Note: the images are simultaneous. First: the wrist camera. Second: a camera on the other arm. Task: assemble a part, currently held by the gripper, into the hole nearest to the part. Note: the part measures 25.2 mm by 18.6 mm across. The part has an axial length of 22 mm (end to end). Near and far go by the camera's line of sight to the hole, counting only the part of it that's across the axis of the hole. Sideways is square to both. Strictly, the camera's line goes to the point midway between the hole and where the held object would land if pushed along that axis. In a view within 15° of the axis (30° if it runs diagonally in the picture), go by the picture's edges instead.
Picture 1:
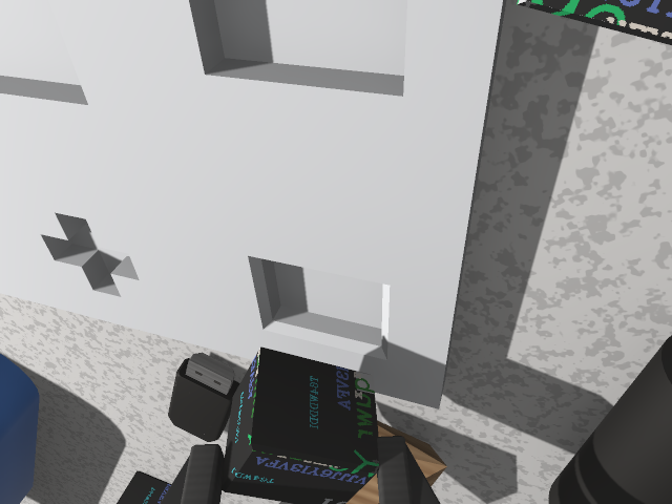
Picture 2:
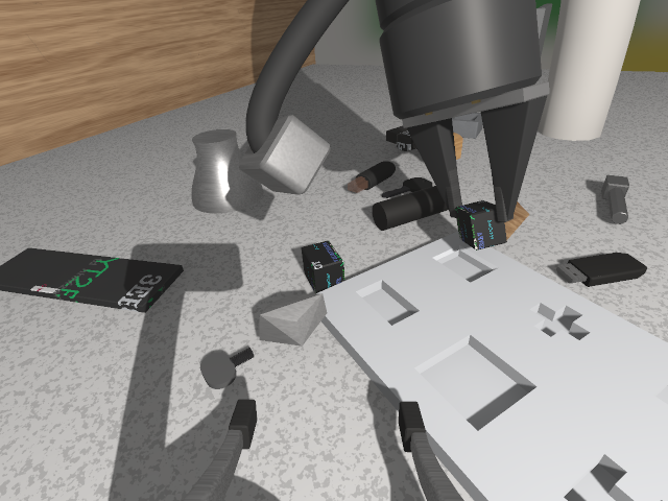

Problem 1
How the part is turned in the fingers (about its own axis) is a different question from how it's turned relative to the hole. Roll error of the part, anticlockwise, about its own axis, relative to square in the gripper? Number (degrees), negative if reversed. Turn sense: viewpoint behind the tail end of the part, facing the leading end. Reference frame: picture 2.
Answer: -26.6

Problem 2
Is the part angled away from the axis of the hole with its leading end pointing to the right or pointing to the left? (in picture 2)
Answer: right

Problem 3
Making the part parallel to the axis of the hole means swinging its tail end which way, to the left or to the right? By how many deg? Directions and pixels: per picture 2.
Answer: right, 16.4°

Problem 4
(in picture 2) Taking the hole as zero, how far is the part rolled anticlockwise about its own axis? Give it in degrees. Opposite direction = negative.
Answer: -26.6

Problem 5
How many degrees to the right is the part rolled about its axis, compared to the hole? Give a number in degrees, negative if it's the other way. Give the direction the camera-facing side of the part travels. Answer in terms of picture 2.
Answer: -26.6

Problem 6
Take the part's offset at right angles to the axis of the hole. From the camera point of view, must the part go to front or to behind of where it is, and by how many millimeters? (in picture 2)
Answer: To front, 9 mm

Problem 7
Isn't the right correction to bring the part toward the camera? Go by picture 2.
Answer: Yes

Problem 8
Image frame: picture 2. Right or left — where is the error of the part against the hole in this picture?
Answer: Right

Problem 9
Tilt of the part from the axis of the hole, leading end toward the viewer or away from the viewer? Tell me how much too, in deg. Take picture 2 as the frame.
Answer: toward, 12.0°

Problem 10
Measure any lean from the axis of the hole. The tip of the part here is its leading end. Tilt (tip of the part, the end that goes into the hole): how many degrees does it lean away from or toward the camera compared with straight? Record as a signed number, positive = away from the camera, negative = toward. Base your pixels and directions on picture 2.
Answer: -12.0°
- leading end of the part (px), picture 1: (301, 383)
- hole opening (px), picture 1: (319, 309)
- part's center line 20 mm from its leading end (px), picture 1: (299, 472)
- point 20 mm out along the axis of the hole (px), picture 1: (283, 385)
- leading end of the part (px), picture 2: (482, 241)
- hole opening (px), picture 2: (464, 262)
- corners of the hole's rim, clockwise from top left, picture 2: (436, 258), (459, 247), (493, 267), (470, 279)
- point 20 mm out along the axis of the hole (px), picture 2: (469, 235)
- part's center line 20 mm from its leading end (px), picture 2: (477, 210)
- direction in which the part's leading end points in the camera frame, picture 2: [0.25, 0.93, 0.28]
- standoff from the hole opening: 0.011 m
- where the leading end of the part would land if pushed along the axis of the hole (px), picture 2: (479, 256)
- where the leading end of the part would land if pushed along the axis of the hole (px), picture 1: (319, 343)
